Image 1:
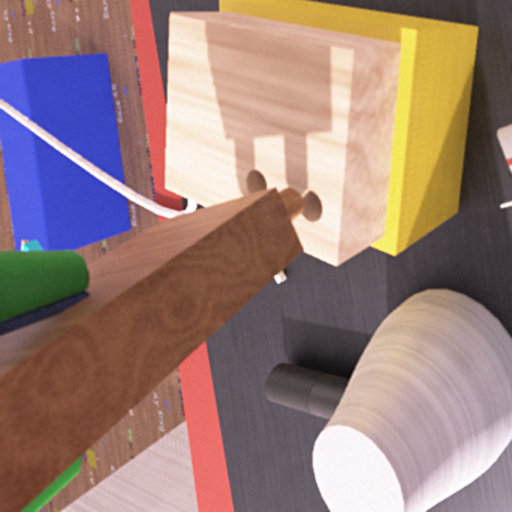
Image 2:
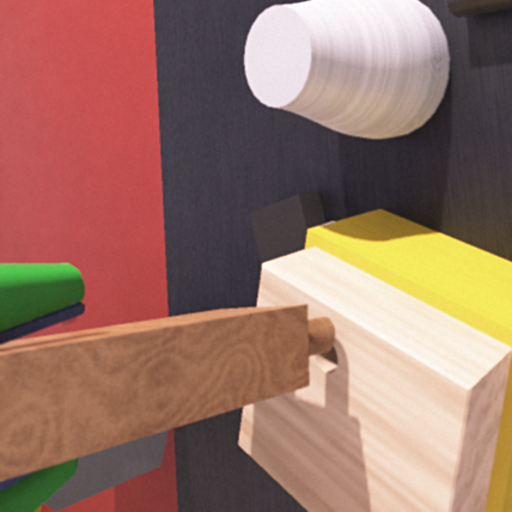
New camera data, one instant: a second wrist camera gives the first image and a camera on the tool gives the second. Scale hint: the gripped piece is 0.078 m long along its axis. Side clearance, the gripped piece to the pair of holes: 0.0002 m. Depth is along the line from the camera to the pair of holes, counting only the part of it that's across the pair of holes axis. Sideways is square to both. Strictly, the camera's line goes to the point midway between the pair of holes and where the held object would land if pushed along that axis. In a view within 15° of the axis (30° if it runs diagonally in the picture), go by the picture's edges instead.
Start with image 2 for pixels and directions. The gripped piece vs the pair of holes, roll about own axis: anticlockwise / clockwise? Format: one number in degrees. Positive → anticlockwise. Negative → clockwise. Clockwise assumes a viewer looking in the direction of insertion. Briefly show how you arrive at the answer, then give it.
Across its tip, its midline runs from (303, 317) to (303, 350)
Matched to the pair of holes, that would run from (306, 319) to (299, 348)
So it's rolled about 27° anticlockwise
=> 27

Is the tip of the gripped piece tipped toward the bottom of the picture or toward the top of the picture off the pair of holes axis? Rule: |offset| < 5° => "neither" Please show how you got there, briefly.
Tip at (303, 333)
50 mm back along its center line: (82, 381)
If it were straight, that would be at (90, 440)
The difference has a component of 59.0 px toward the top of the picture
At about 5.75 px/mm, that's 59.0 / 5.75 = 10.3 mm
Its back end leans asin(10.3 / 50) = 12° that way, so its tip points toward the bottom of the picture
=> Down

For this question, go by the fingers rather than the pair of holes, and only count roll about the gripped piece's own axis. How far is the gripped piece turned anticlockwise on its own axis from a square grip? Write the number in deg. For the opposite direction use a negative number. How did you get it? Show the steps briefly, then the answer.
Across its tip, its midline runs from (303, 317) to (303, 350)
Square in the fingers, that would run from (306, 318) to (299, 348)
So it's rolled about 25° anticlockwise
=> 25

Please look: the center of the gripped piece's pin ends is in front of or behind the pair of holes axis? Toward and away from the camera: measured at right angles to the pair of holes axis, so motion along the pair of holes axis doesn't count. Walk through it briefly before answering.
Image 2: tip at (303, 333), pair of holes at (300, 338)
Image 1: tip at (265, 208), pair of holes at (282, 195)
Let g be the gap along the axis, d the offset away from image 2's camera, and s the offset downward in image 2
s ≈ -0.7 mm
In image 2 it looks -1.1 mm out along the axis: 0.8 g + 0.6 d = -1.1
In image 1 it looks 5.2 mm out along the axis: 0.77 g - 0.63 d + 0.11 s = 5.2
Solving: g = 2.6 mm, d = -5.2 mm
=> In front

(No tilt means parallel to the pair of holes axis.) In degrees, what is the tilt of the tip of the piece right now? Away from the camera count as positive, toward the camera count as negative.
-2°

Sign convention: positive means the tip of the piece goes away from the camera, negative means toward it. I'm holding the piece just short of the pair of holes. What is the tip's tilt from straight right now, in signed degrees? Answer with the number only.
-2
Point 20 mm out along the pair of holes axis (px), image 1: (217, 220)
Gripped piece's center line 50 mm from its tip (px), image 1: (81, 341)
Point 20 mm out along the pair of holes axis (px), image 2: (235, 371)
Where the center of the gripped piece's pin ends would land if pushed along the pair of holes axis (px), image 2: (310, 330)
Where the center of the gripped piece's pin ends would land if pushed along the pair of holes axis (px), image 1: (272, 205)

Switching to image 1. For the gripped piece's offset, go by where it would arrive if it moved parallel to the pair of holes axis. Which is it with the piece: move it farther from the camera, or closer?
Move it closer to the camera, 5.1 mm.

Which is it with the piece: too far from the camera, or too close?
Too far from the camera, 5.1 mm.
